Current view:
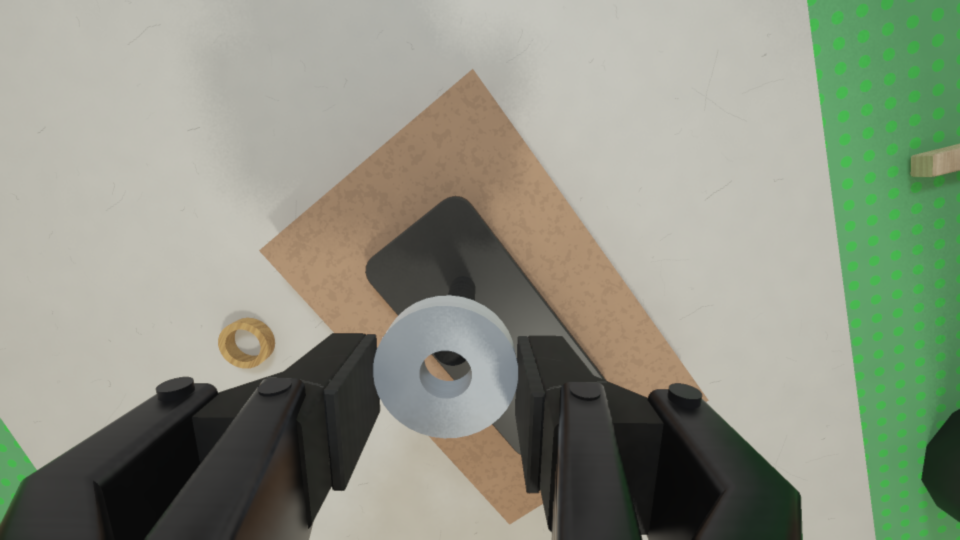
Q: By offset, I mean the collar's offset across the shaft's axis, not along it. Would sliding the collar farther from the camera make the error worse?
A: Yes
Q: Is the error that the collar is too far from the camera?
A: Yes
